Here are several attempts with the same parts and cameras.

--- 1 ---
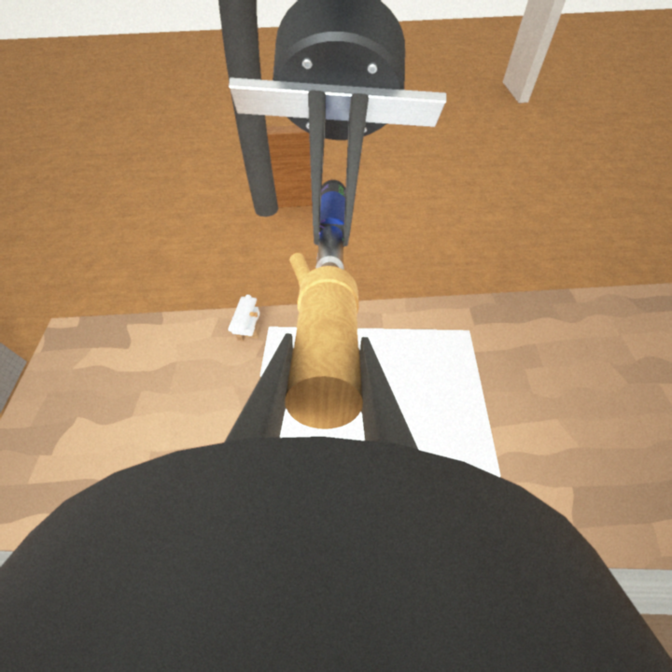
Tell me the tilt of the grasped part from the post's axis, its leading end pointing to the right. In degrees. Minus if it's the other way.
0

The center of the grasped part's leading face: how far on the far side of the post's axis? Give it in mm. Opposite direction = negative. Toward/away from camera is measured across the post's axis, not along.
0.0

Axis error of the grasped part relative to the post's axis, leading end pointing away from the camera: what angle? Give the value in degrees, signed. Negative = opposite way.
0
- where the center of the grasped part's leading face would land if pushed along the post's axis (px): (329, 271)

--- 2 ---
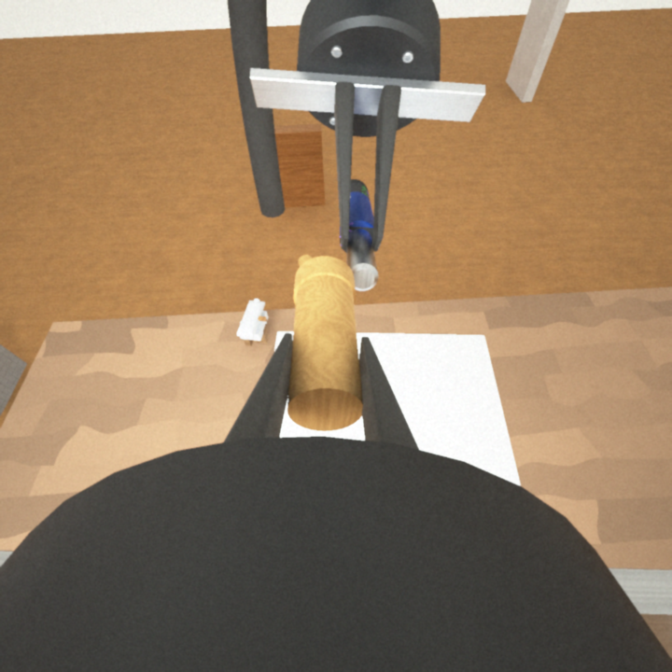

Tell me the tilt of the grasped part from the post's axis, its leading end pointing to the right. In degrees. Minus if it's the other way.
-2

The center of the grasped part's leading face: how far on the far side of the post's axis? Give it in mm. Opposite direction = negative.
-1.9

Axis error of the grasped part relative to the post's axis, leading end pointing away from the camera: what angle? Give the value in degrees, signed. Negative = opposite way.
-8
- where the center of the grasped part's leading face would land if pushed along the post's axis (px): (325, 276)

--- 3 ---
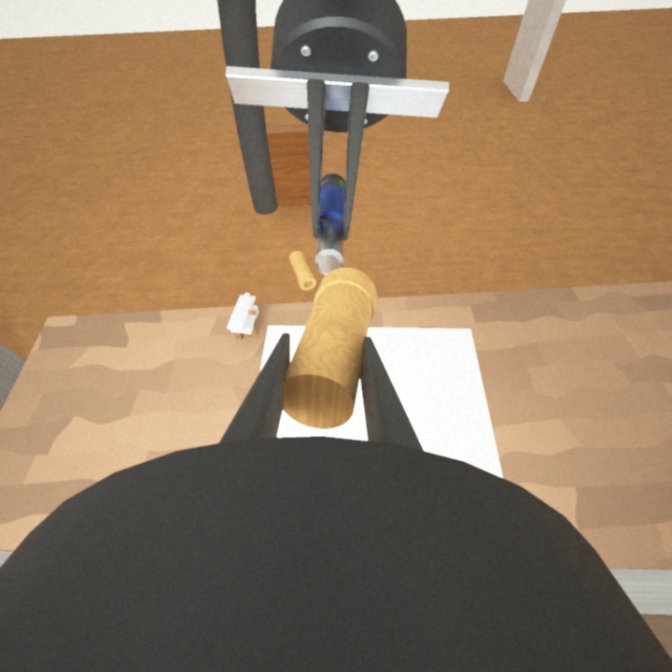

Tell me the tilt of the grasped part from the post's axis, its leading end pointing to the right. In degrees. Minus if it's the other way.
+9

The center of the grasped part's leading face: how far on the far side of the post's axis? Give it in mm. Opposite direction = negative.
+5.6

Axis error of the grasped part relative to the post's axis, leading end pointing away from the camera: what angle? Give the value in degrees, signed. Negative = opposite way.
+1
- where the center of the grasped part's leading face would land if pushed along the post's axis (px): (347, 275)

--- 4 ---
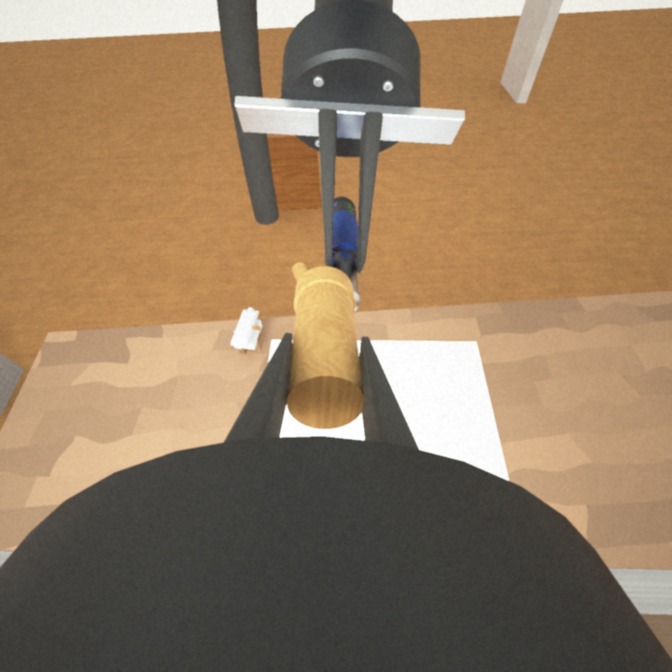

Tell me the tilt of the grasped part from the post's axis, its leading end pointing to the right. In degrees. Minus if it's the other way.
-2

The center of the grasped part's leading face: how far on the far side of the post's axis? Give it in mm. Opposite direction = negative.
-6.7

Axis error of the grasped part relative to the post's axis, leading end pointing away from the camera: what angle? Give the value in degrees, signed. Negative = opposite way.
0
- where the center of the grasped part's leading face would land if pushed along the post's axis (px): (324, 291)

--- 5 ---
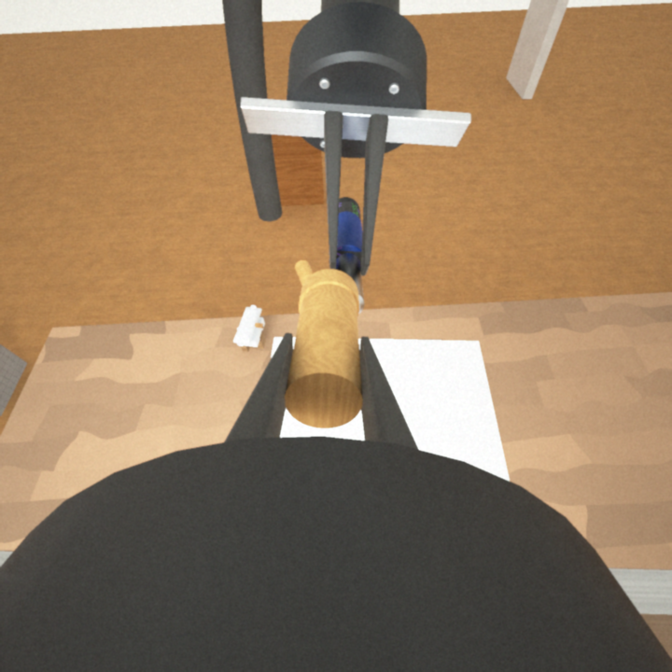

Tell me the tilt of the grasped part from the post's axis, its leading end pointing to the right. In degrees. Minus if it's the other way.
0

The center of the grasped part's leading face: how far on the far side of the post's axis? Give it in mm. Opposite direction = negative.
-7.0

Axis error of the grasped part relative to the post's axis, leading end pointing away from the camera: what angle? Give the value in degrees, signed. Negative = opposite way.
+3
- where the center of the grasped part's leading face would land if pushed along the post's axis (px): (329, 294)

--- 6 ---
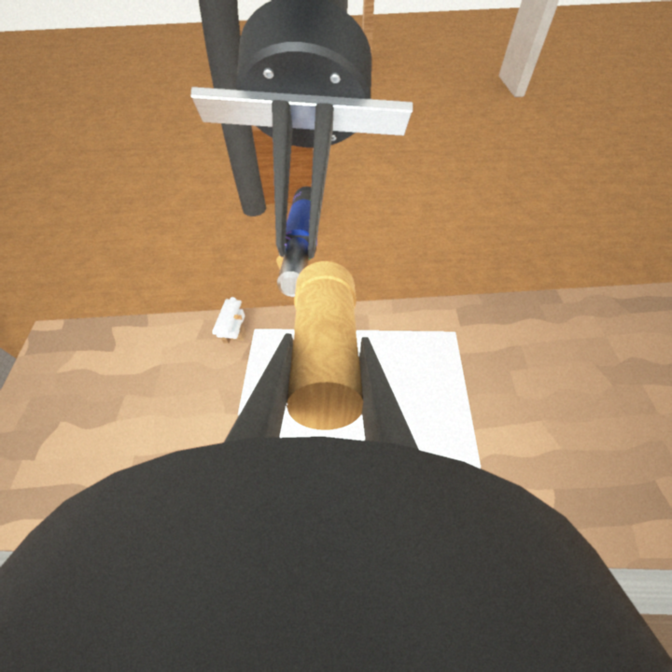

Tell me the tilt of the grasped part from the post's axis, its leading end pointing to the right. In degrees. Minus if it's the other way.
-2

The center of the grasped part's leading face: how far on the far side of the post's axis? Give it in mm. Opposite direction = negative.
-10.5

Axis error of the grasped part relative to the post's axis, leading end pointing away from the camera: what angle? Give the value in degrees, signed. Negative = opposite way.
-3
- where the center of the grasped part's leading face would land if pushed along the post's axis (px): (325, 271)

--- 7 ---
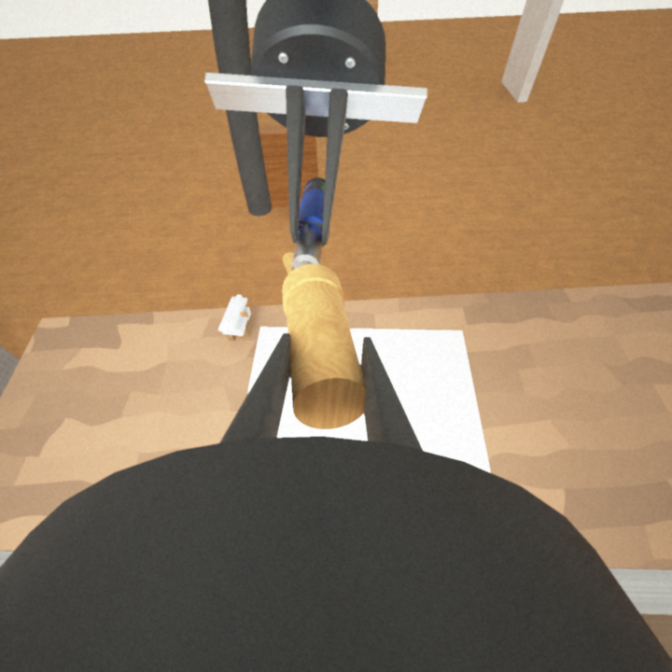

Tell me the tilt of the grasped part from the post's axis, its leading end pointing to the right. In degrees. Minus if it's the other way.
-9

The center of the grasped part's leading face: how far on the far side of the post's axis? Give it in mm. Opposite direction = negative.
+0.3

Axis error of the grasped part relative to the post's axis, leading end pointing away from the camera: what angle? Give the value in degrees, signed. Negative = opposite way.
0
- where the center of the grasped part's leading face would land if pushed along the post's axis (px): (313, 271)

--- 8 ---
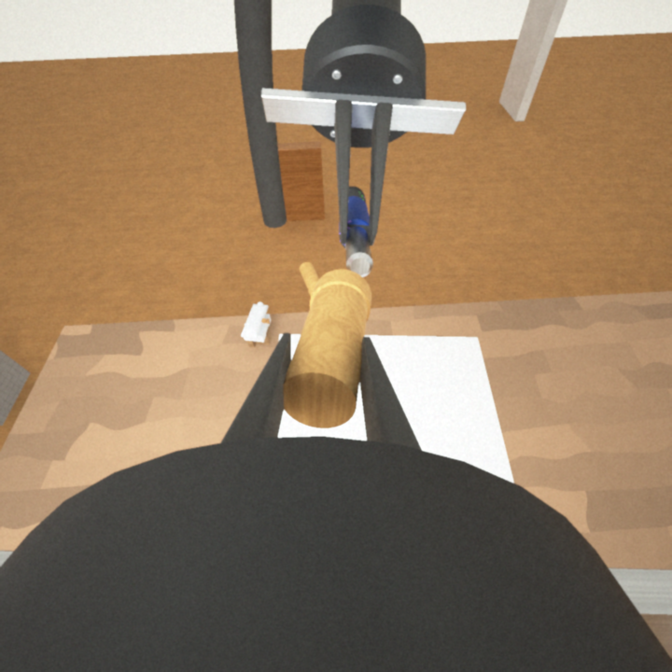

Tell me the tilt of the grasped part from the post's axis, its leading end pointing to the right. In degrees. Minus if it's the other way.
+7
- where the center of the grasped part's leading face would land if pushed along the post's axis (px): (342, 268)
